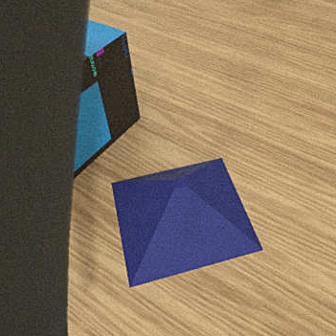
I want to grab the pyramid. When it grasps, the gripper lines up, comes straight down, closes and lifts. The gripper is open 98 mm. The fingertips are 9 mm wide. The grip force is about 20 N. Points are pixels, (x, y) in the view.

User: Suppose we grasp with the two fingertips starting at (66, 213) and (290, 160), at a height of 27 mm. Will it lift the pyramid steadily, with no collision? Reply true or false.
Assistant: false
